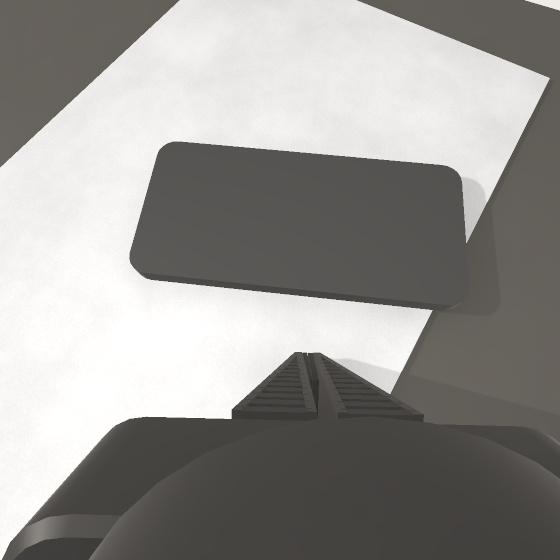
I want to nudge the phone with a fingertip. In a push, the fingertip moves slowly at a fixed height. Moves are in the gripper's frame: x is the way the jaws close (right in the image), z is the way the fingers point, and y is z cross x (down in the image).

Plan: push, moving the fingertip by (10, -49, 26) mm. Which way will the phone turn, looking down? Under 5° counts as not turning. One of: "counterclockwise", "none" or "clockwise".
counterclockwise
